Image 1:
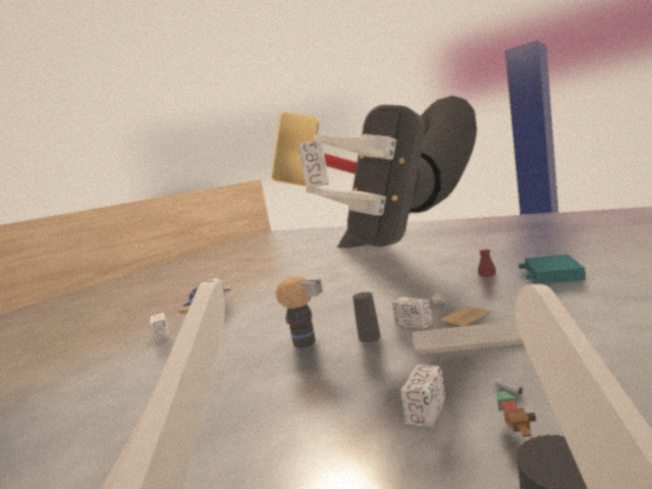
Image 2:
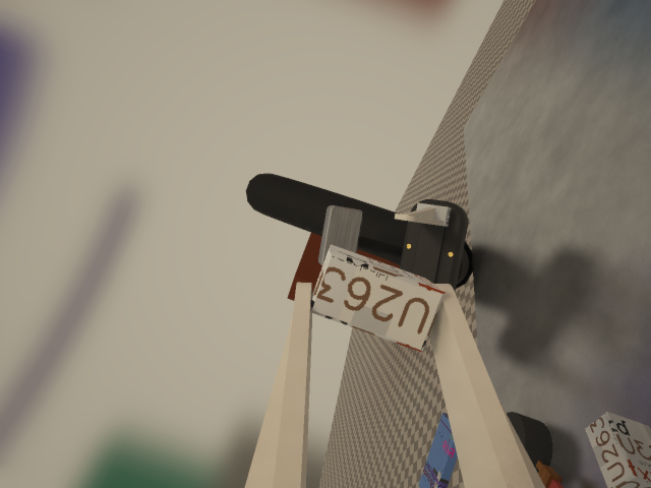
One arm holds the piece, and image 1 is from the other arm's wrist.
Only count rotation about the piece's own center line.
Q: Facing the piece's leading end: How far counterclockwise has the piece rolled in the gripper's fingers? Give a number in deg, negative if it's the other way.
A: 19

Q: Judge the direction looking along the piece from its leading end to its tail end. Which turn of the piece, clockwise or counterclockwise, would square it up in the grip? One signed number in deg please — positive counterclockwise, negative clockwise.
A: -19

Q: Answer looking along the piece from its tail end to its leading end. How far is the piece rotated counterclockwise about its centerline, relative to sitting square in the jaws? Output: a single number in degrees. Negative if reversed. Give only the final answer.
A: -19
